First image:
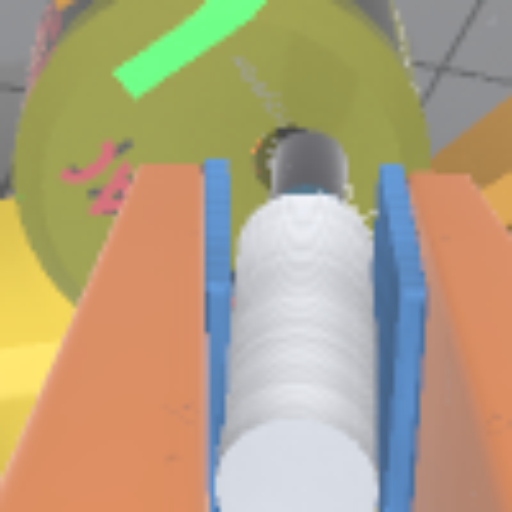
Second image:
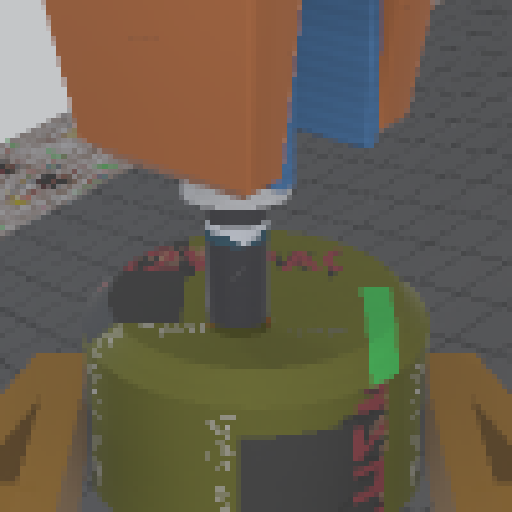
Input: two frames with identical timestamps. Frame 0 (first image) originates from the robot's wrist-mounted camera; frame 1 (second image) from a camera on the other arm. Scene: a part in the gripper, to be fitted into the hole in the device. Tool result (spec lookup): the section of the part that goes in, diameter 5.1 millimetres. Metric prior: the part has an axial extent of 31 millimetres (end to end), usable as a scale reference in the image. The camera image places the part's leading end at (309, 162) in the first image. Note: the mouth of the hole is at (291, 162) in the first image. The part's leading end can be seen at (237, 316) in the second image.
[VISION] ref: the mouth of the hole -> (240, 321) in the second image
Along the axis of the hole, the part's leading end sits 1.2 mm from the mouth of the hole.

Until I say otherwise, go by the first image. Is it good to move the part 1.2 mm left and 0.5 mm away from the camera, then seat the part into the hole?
Not yet. Swing the part's back end 5° right and 3° towards the camera, pivoting on its tip. Then make that move, and slide it straight in.
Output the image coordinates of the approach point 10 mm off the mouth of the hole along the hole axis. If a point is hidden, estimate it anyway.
(298, 239)
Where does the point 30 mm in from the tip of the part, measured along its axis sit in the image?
(297, 469)
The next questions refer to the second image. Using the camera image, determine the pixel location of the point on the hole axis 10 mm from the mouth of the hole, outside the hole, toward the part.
(239, 210)
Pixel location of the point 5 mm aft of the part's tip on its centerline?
(237, 257)
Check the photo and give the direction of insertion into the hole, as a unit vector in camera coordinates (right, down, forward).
[0.00, 0.92, 0.38]
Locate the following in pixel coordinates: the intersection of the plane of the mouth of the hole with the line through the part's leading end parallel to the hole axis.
(238, 329)
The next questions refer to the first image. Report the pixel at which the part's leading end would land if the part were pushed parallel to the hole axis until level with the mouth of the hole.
(308, 153)
